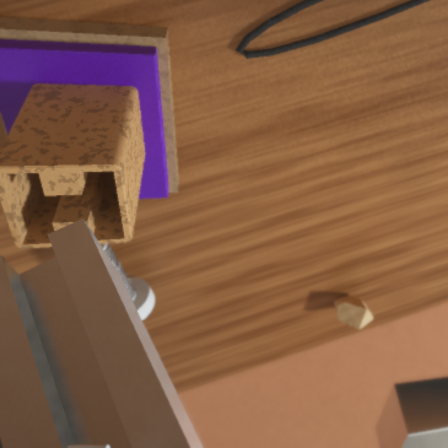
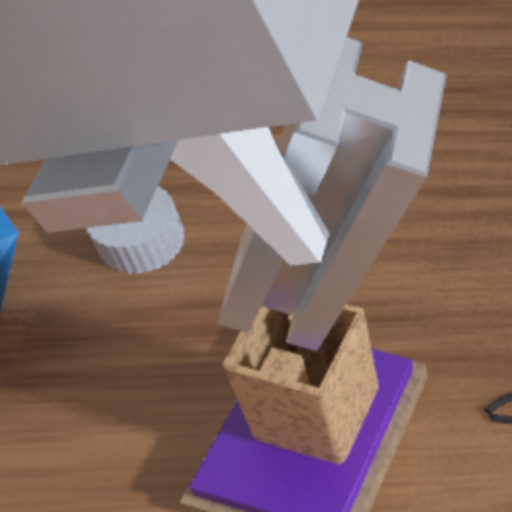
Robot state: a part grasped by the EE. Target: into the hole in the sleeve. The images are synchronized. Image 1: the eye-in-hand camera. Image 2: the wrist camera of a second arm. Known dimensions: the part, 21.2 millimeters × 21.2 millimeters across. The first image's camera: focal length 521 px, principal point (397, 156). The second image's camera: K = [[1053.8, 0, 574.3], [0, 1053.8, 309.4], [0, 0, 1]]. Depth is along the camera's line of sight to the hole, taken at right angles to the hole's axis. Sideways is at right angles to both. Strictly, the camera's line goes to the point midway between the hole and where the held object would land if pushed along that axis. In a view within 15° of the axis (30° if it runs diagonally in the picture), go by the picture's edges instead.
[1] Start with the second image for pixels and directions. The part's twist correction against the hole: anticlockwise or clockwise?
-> The twist correction is clockwise.
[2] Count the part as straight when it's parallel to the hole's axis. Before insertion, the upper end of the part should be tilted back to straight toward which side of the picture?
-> Left
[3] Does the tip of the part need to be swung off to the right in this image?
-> Yes.
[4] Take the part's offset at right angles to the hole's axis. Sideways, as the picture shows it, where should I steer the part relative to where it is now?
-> Further right
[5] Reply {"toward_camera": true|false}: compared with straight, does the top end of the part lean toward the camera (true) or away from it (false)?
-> {"toward_camera": true}
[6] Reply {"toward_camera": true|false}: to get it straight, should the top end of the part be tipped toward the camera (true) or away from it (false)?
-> {"toward_camera": false}
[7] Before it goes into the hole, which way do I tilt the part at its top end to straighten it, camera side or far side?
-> Far side
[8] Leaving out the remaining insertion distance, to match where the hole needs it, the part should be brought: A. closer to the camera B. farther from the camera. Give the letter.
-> B
